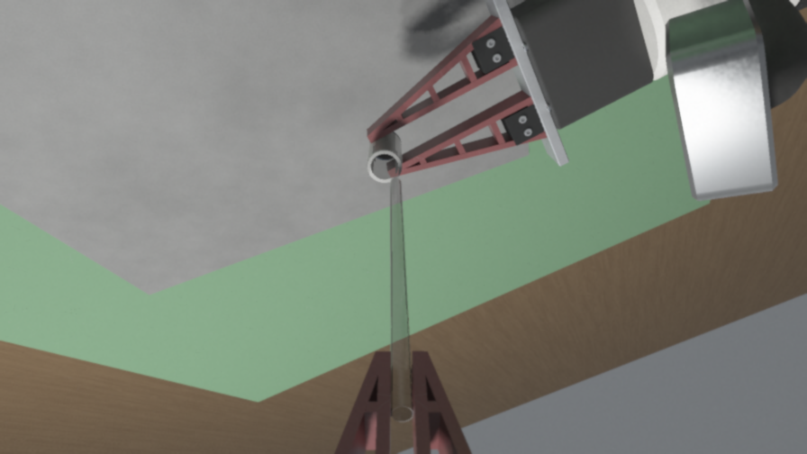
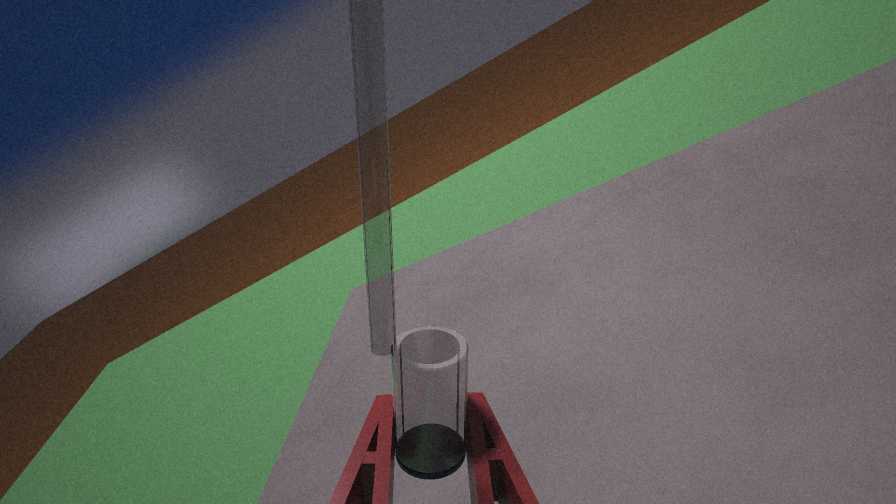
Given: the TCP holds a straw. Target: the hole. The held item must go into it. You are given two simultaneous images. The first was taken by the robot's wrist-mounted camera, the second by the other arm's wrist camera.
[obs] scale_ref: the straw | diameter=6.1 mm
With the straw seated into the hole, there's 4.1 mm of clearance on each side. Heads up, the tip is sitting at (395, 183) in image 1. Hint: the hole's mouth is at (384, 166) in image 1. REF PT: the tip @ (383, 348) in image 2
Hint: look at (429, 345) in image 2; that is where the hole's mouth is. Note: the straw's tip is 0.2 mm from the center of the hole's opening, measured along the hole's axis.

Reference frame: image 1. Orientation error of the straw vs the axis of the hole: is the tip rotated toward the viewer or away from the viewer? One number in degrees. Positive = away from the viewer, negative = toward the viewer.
0
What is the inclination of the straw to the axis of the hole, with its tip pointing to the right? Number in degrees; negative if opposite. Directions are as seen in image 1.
0
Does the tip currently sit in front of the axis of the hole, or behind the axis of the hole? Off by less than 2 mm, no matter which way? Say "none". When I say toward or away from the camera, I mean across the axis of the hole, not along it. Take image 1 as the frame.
behind
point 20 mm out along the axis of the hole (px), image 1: (383, 182)
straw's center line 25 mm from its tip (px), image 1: (396, 204)
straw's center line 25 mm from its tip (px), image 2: (378, 252)
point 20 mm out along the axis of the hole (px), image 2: (429, 270)
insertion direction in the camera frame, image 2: [-0.01, 0.91, 0.42]
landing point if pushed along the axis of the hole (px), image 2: (383, 348)
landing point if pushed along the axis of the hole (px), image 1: (395, 183)
